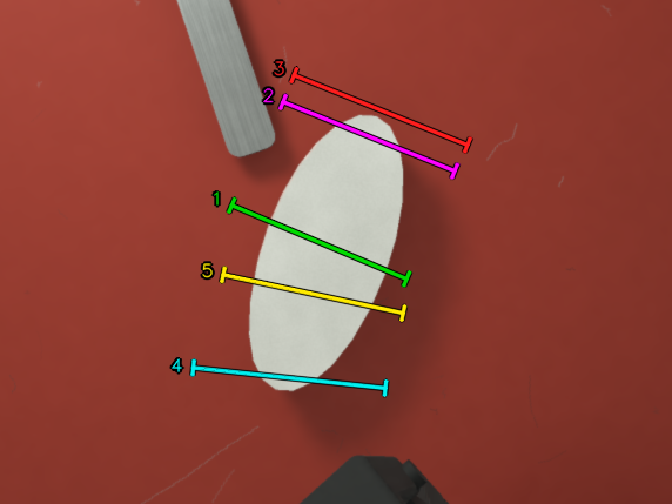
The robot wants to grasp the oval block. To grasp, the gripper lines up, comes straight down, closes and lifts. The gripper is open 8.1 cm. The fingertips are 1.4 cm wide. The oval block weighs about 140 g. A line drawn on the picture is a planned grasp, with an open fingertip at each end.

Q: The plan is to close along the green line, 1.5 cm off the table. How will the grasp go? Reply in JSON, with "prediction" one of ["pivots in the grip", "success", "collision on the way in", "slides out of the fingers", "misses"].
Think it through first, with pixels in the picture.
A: Open fingertips: [231, 205] and [406, 278]
Way in: clear.
The fingers overlap it by 1.7 cm from their tips.
Width at the pads: 5.0 cm
Once gripped, the pads press on it head-on.
Weight: about 140 g
Center of mass: [324, 248], 0.2 cm horizontally from the middle of where it's gripped
The pads can hold that.
Answer: {"prediction": "success"}
